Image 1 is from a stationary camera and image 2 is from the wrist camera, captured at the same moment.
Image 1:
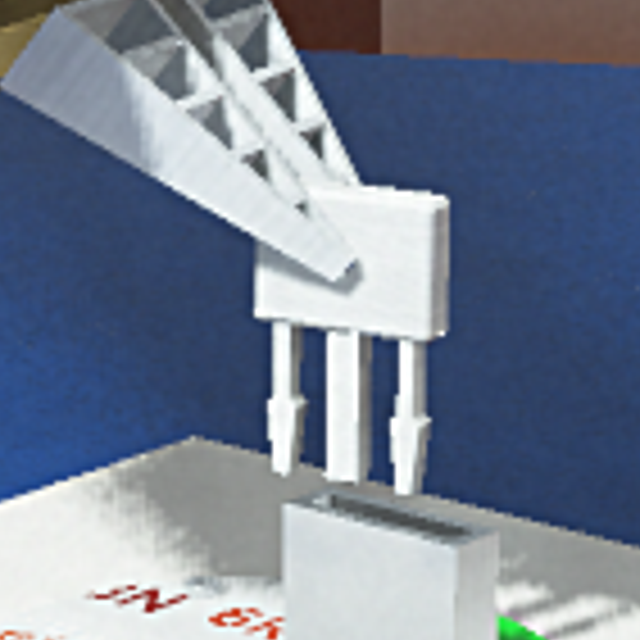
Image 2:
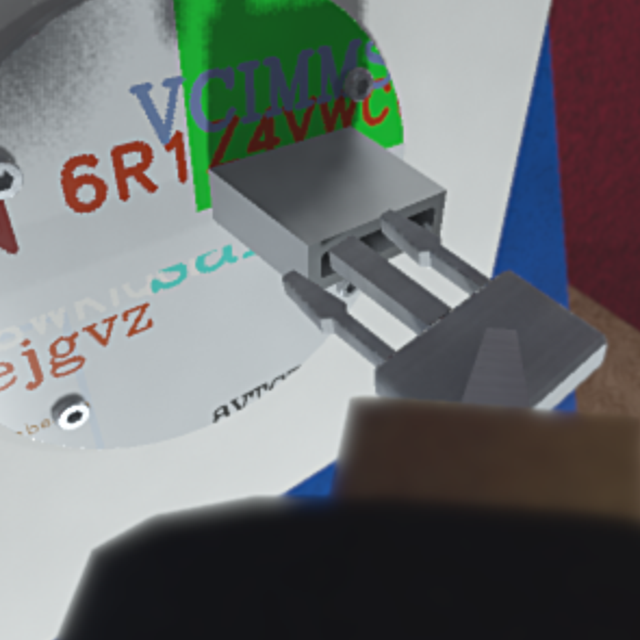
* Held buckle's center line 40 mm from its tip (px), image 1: (351, 230)
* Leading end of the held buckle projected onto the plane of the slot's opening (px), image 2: (330, 243)
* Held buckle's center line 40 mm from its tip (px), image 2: (513, 381)
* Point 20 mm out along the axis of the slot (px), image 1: (393, 391)
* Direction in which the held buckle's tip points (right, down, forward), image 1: [0.02, 0.94, 0.35]
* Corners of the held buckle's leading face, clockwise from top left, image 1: (272, 471), (285, 464), (422, 487), (410, 495)
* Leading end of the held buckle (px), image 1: (347, 479)
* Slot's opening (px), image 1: (390, 516)
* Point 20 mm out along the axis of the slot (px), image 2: (457, 297)

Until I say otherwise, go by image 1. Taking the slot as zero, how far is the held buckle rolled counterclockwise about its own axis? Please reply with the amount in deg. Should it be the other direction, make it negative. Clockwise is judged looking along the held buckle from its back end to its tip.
+11.3
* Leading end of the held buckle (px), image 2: (340, 250)

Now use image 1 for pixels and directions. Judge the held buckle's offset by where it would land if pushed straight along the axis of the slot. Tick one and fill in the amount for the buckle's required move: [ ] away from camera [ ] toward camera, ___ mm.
Toward camera, 11 mm

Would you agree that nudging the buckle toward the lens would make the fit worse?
No

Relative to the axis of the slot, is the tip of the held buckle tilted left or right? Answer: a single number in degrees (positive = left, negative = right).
+0.2
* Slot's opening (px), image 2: (380, 240)
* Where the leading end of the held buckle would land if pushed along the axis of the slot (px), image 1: (346, 494)
